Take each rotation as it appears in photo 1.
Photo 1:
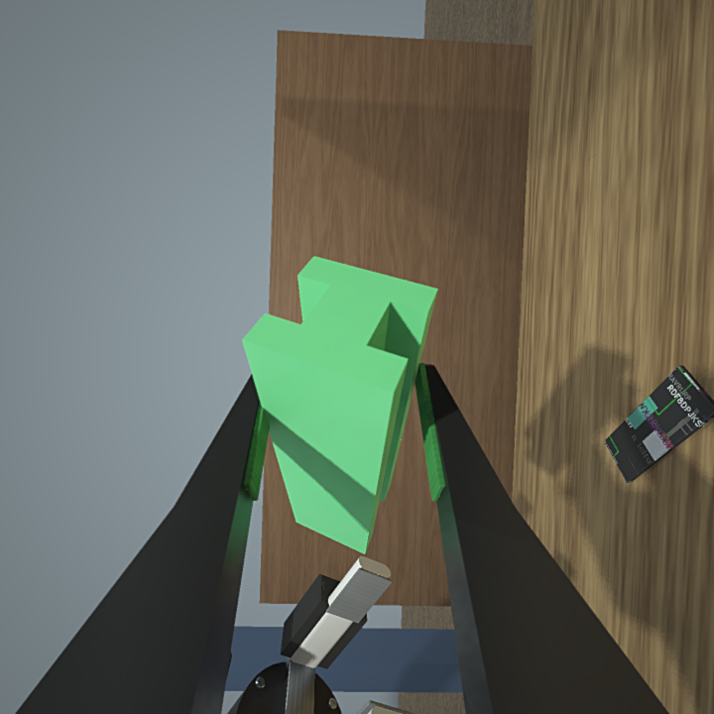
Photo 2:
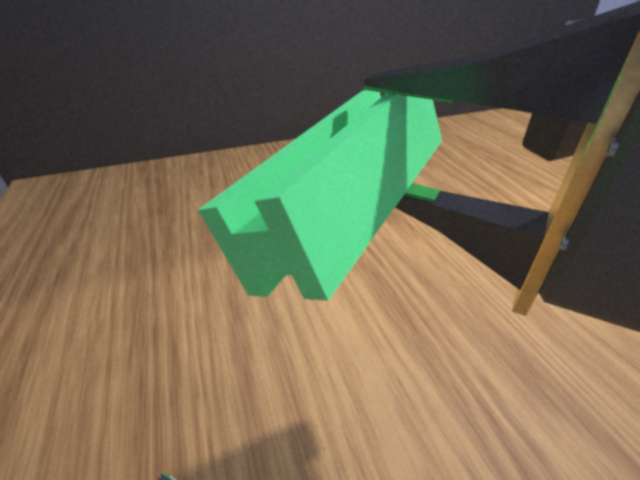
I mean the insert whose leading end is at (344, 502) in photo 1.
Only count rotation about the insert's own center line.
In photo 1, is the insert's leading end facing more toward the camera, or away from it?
away

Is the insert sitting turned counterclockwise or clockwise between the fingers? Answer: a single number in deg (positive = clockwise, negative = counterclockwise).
23.2
